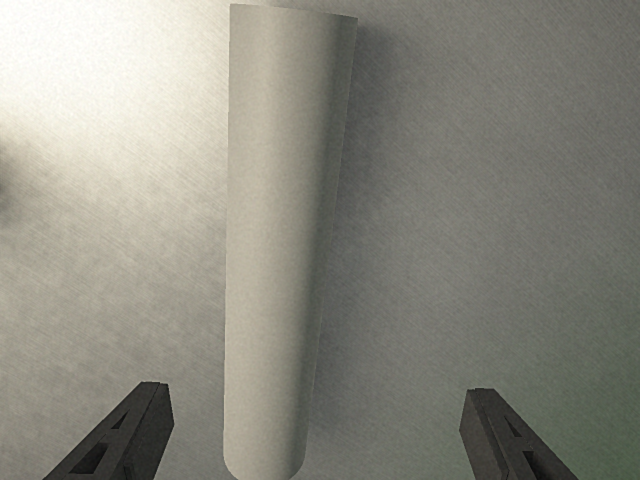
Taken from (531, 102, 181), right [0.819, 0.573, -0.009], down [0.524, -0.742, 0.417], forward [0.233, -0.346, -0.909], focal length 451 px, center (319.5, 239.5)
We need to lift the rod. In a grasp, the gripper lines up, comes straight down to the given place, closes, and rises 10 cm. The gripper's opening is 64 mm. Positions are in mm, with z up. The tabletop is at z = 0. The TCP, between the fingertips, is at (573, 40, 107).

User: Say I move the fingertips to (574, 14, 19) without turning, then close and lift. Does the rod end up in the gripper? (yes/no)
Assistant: yes
